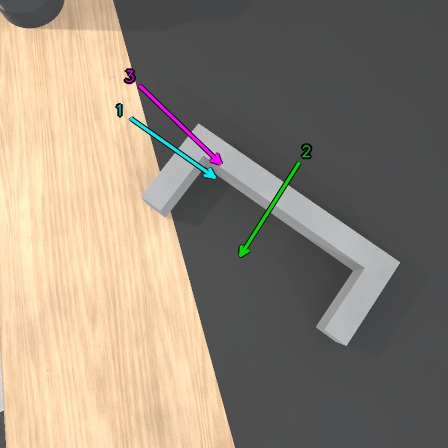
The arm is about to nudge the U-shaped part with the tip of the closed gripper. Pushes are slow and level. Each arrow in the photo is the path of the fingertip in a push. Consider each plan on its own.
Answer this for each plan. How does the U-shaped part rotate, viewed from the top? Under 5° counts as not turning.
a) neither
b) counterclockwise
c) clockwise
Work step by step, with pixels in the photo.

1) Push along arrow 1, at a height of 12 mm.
Center of mass: [276, 218]
Path: [131, 118] to [213, 176]
Looking along the push, its line passes 2 mm right of the center of mass.
That leaves almost no lever to turn it.
Answer: a

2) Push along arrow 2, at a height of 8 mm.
Center of mass: [276, 218]
Path: [298, 163] to [240, 255]
Looking along the push, its line passes 6 mm right of the center of mass.
Pushing on the right turns it counterclockwise.
Answer: b
